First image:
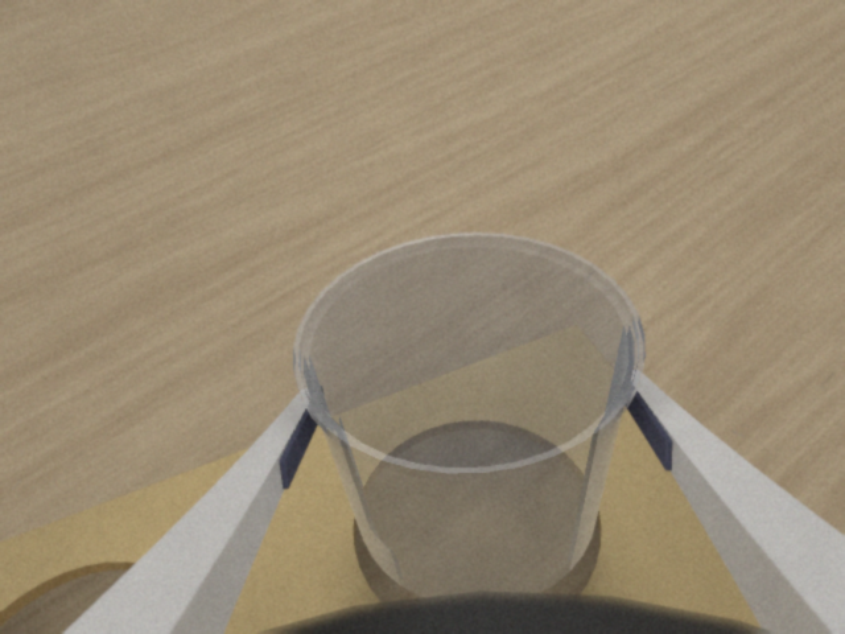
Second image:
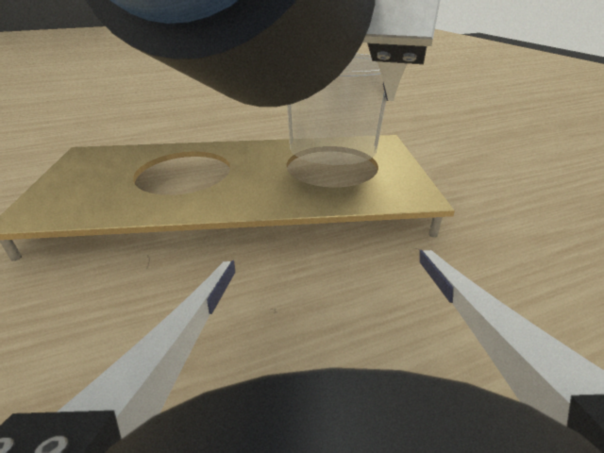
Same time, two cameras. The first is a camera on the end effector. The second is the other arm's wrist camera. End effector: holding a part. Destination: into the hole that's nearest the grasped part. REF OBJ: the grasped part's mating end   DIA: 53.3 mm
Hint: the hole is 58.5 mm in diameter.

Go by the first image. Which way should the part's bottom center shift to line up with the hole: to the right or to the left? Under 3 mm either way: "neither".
neither
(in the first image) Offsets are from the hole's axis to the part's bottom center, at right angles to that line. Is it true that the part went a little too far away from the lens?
No
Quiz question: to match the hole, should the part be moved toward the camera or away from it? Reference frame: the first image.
Away from it
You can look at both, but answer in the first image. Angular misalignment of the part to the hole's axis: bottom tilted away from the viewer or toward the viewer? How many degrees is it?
3° toward
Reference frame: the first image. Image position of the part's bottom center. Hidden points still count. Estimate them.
(475, 494)
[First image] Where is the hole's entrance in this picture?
(475, 518)
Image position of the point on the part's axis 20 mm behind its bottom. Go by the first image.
(471, 436)
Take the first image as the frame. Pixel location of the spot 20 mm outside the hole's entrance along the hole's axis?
(471, 469)
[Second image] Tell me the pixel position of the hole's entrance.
(332, 164)
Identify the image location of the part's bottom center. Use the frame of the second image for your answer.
(333, 147)
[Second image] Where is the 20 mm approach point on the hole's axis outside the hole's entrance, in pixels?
(333, 134)
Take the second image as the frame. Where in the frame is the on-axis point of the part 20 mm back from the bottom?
(335, 115)
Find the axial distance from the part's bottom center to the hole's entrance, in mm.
12
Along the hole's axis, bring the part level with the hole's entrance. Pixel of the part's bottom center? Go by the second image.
(332, 165)
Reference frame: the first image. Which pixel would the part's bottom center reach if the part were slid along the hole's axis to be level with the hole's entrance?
(477, 522)
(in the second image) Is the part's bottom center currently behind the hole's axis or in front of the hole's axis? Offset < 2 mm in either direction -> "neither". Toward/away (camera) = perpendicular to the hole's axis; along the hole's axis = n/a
neither
